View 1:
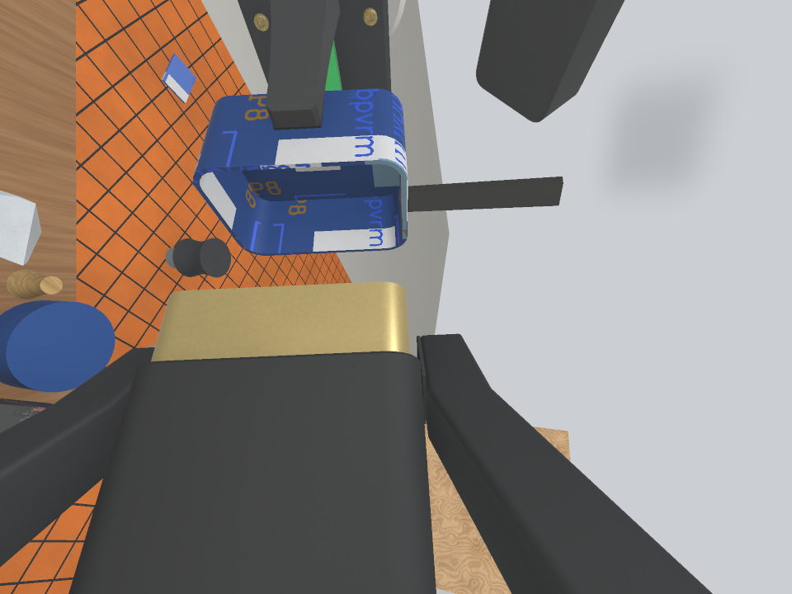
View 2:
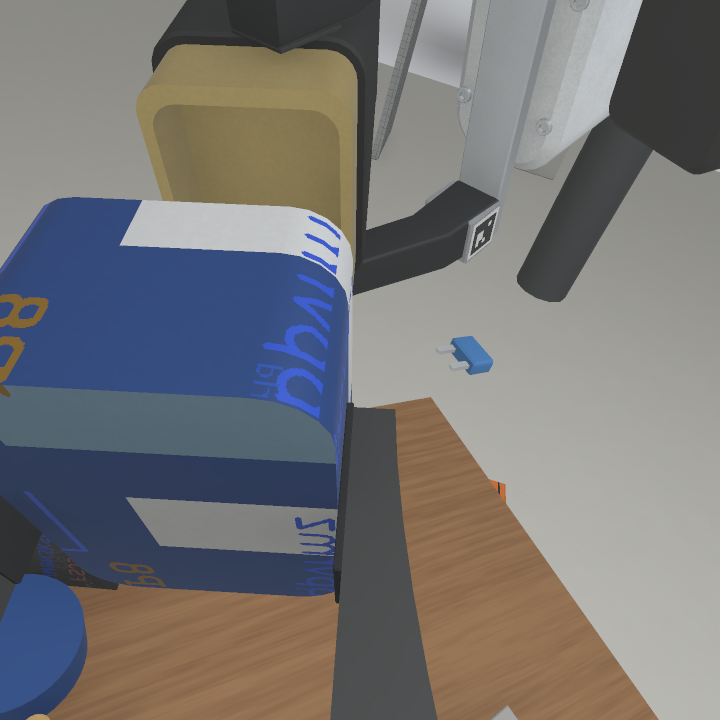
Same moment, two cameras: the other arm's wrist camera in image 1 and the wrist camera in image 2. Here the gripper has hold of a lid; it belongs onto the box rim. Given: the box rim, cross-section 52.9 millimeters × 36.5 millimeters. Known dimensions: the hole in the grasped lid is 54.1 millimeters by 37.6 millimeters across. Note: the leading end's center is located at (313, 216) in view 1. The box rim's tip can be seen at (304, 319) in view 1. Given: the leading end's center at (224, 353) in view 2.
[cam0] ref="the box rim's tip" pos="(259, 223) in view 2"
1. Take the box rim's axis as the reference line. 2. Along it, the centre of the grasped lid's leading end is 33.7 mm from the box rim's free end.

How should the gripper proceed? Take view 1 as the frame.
It's lined up and straight, so guide it straight on.
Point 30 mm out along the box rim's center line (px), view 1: (312, 226)
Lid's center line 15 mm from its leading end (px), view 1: (316, 179)
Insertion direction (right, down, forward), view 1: [0.04, 0.90, -0.44]
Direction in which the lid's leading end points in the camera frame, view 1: [0.04, 0.90, -0.44]
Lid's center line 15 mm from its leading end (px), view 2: (202, 434)
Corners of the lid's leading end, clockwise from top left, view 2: (14, 192), (353, 208), (351, 451), (148, 440)
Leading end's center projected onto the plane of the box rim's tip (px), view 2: (259, 223)
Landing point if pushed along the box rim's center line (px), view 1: (304, 319)
